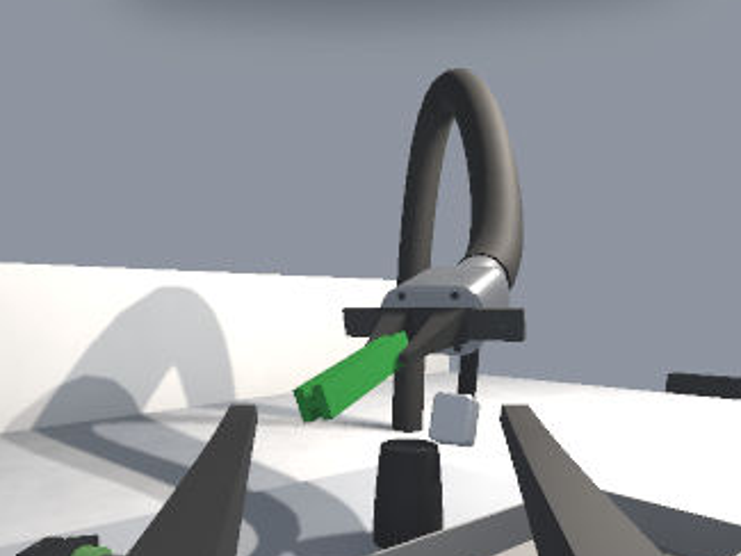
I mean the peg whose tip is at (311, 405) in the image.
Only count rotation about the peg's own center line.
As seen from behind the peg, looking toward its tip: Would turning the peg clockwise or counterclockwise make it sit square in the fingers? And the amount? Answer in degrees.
Counterclockwise, 14°
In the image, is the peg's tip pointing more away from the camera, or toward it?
Toward
